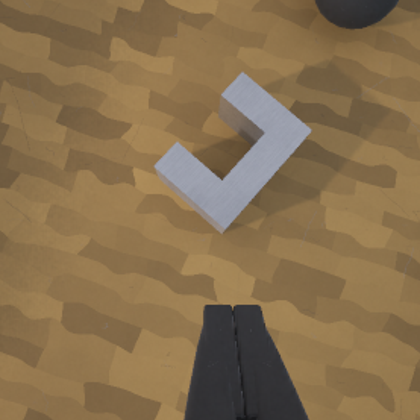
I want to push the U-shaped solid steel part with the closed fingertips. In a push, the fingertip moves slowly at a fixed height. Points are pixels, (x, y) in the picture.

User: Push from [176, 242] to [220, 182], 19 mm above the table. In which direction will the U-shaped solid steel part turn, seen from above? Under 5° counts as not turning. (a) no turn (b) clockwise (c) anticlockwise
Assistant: a
